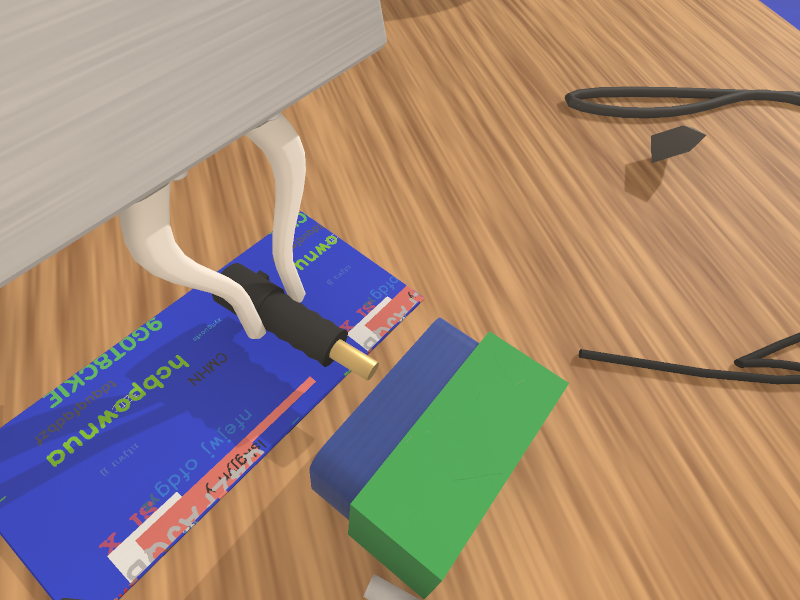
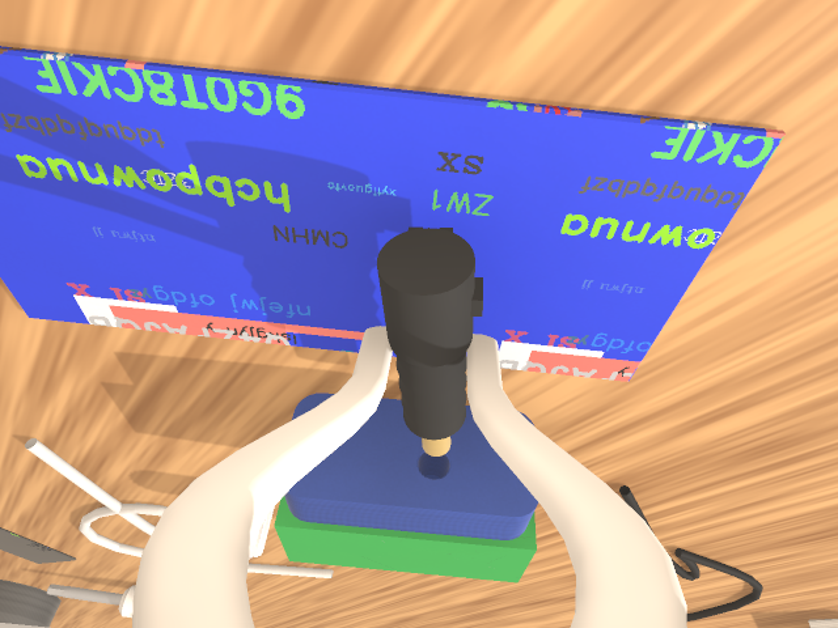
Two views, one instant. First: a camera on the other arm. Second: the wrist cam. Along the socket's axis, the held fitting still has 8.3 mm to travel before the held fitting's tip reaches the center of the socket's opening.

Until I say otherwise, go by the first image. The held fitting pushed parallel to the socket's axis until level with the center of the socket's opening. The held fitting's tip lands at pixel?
[391, 384]
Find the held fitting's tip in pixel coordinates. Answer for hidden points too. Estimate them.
[373, 371]
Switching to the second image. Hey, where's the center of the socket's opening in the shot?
[434, 463]
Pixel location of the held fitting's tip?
[436, 444]
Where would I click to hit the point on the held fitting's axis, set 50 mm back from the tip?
[429, 323]
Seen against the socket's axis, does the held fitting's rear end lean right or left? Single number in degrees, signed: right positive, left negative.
-5
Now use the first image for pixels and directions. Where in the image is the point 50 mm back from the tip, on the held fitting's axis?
[263, 304]
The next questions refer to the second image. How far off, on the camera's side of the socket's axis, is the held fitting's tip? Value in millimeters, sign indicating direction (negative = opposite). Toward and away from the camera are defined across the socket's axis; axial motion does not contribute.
-1.5
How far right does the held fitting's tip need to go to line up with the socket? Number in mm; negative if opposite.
0.0
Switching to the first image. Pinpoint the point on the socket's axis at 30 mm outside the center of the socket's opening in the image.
[327, 335]
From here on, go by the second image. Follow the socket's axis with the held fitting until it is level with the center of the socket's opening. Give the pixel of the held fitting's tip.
[434, 458]
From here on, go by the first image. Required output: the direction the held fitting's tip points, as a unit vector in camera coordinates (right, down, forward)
[0.84, 0.48, -0.25]
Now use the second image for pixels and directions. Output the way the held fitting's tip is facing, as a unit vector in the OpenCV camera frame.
[0.05, 0.66, 0.75]
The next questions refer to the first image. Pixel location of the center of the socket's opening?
[391, 383]
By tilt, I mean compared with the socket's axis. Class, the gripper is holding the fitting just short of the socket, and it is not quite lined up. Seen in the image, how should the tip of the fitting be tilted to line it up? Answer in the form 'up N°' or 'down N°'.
down 5°
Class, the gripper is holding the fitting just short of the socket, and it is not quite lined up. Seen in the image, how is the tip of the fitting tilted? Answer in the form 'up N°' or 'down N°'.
up 5°
